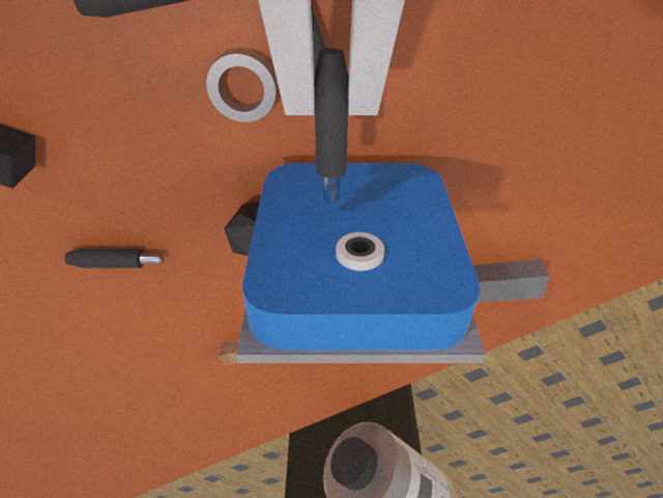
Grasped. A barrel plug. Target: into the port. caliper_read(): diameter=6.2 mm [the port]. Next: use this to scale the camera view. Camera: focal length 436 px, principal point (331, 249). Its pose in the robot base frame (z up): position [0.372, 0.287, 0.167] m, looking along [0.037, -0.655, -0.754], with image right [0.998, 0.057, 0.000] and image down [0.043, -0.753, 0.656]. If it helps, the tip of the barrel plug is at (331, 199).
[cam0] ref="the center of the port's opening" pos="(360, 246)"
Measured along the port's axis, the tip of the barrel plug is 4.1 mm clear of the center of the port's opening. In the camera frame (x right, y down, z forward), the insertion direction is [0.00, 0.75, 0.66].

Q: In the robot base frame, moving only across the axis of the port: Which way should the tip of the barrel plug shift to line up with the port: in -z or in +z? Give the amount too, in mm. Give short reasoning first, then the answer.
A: Move right ≈ 9.8 mm, along [1.00, 0.06, 0.04]
Move away from the camera ≈ -19.0 mm, along [0.04, 0.00, -1.00]
z: 9.8 × 0.04 + -19.0 × -1.0 = 19.4 mm
=> +z, 19.4 mm
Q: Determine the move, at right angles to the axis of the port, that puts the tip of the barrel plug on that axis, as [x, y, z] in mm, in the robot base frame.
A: [9.0, 0.5, 19.4]
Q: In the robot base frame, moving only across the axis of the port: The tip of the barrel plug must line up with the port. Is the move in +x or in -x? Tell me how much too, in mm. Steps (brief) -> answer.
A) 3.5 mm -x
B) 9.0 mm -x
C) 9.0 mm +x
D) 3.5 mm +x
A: Move right ≈ 9.8 mm, along [1.00, 0.06, 0.04]
Move away from the camera ≈ -19.0 mm, along [0.04, 0.00, -1.00]
x: 9.8 × 1.0 + -19.0 × 0.04 = 9.0 mm
=> C
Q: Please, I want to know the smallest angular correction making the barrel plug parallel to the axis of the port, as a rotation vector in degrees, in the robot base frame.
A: [3, 0, 0]
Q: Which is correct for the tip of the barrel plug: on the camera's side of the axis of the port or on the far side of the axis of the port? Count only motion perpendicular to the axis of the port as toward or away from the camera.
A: far side
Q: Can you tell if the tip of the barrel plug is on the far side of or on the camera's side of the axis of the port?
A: far side
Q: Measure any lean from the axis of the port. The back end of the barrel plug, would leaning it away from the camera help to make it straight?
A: No
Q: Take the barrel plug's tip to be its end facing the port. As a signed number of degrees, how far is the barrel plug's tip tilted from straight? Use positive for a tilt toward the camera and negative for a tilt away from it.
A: +3°
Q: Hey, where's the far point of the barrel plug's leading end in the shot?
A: (331, 196)
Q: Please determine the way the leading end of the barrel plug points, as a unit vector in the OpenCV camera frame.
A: [0.00, 0.79, 0.62]
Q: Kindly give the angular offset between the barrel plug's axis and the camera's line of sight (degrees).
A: 58°
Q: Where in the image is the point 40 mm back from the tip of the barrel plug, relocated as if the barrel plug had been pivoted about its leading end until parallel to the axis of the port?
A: (331, 80)
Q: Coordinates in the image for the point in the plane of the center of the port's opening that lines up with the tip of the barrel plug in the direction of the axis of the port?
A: (331, 209)
